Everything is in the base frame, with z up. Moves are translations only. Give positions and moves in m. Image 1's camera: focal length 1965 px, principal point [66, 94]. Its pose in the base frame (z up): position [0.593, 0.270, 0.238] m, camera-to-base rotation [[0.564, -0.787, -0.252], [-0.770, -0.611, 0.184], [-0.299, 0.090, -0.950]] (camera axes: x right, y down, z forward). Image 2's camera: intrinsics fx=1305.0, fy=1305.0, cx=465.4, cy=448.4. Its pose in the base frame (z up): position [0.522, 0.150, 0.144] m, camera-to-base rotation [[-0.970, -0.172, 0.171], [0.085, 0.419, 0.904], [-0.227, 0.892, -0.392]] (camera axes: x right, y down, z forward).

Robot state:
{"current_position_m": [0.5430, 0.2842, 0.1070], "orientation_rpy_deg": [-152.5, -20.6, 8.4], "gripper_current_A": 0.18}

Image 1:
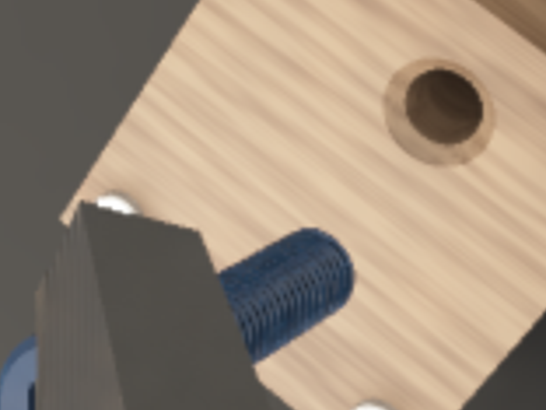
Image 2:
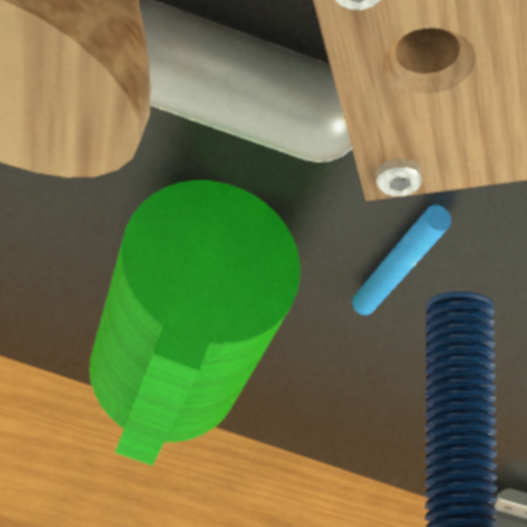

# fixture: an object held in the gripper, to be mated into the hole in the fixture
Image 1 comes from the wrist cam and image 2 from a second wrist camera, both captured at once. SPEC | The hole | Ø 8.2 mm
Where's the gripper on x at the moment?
0.5430 m
